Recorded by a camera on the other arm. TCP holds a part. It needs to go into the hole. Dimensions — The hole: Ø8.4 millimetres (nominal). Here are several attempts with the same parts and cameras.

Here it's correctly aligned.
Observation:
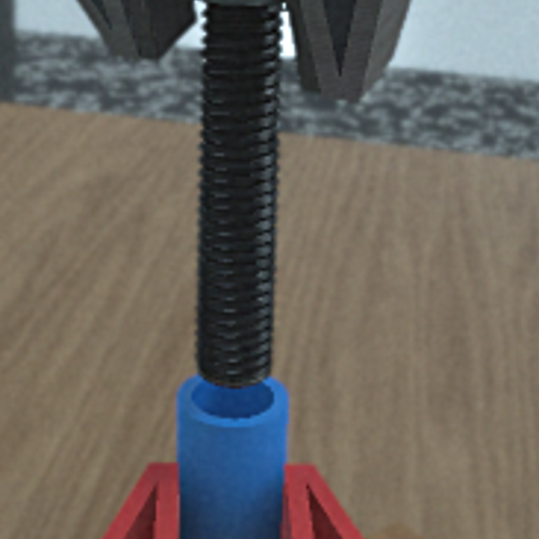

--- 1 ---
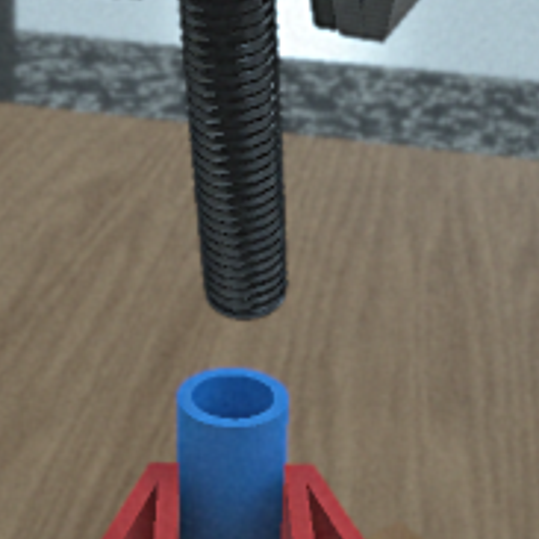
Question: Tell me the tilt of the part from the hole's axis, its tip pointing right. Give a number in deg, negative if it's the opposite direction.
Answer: 3.9
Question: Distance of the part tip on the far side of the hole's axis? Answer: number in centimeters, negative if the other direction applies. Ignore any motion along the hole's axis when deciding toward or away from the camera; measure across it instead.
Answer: -0.62
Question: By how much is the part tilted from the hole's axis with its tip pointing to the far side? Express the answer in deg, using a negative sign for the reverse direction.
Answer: 19.7
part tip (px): [246, 291]
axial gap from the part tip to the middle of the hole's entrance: 1.45 cm

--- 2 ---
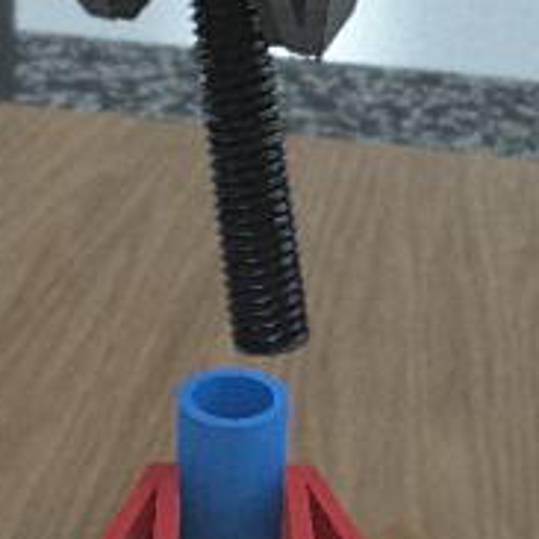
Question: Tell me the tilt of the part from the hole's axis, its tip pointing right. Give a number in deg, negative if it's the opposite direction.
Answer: 8.9
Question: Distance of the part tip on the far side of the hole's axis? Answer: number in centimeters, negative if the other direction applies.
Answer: -0.14
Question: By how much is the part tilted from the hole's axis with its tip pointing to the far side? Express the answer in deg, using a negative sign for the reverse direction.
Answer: -6.9
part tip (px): [271, 342]
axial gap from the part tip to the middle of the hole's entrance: 0.69 cm

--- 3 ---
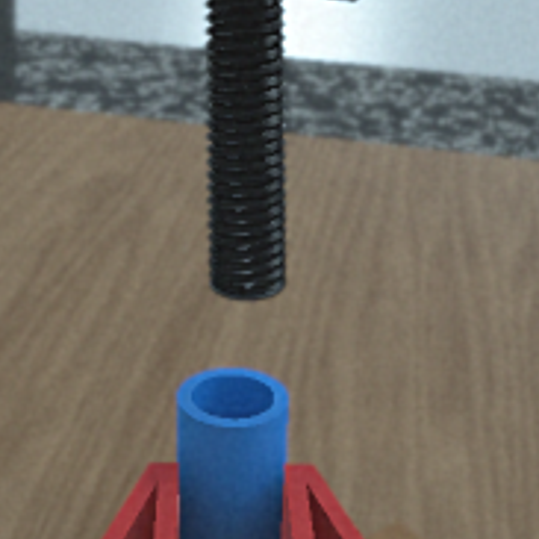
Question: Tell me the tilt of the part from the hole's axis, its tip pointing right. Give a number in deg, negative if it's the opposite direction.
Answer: 2.1
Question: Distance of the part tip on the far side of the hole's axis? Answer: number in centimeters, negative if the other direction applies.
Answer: 0.19
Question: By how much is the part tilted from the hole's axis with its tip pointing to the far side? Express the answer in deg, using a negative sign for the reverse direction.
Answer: -1.5
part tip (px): [247, 286]
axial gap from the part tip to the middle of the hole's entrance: 1.12 cm

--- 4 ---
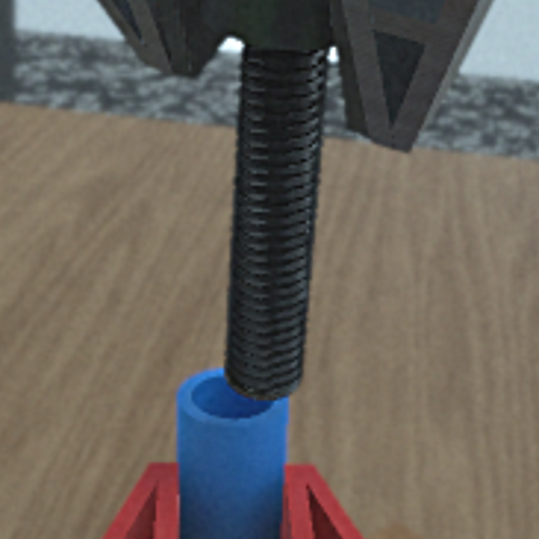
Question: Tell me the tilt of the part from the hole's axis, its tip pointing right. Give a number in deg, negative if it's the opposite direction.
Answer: -1.5
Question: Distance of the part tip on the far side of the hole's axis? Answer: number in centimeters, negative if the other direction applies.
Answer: -0.17
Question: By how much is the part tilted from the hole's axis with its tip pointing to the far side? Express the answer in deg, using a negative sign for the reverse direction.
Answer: 10.2
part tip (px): [263, 375]
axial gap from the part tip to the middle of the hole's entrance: 0.34 cm

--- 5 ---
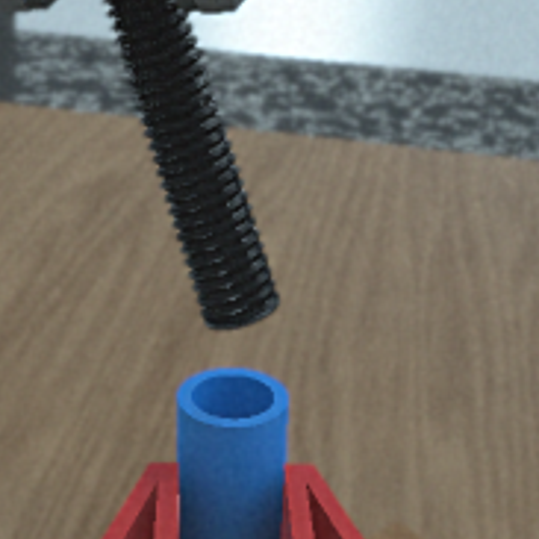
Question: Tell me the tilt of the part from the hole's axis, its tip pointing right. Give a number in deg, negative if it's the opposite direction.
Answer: 18.4
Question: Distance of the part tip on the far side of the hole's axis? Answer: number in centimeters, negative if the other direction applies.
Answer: -0.30
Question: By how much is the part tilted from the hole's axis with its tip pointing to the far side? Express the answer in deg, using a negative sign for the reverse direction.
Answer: -6.0
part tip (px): [243, 313]
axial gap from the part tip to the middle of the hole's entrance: 1.06 cm

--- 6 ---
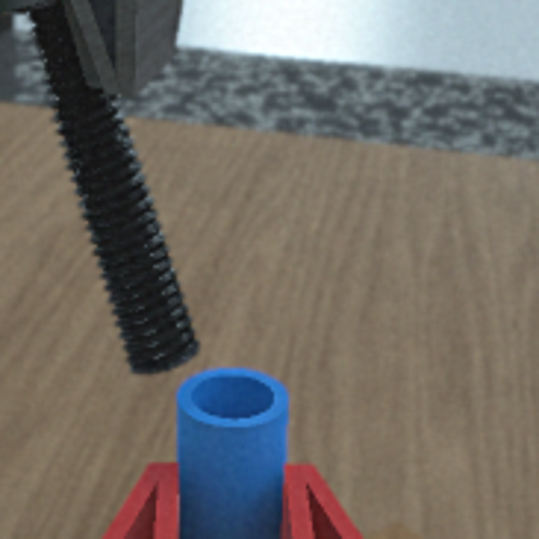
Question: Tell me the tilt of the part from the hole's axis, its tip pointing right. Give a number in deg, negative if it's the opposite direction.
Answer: 18.1
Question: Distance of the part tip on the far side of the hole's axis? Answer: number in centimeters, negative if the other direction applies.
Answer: 0.43
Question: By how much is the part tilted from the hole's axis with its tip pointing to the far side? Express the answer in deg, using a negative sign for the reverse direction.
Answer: -11.1
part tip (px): [165, 360]
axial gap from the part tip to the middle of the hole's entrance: 0.15 cm

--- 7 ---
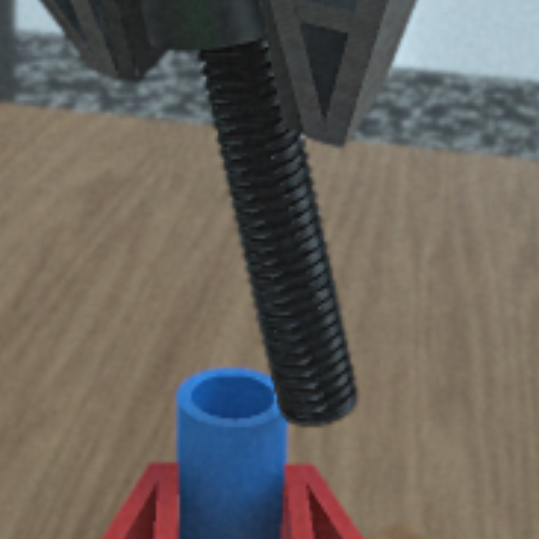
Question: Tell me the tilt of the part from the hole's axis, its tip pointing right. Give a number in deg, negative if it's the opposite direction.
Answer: 13.3
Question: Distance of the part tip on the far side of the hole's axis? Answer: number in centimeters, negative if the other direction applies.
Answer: -0.47
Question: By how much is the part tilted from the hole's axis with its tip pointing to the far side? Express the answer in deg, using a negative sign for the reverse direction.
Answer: 2.3
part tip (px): [319, 404]
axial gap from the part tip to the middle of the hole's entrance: 0.23 cm
